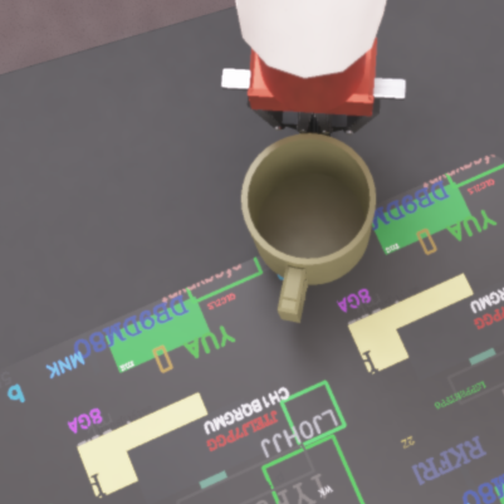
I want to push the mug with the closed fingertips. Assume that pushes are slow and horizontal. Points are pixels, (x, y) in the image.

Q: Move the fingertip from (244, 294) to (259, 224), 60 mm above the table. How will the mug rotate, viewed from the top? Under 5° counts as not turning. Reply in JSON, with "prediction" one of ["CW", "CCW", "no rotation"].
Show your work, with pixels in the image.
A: In the image, it goes mostly up.
The center of mass is at (308, 224). Projected to the push's height, it's at (307, 216).
The push's line passes left of the center of mass.
Pushing up, left of the center of mass, turns it clockwise.
Answer: {"prediction": "CW"}
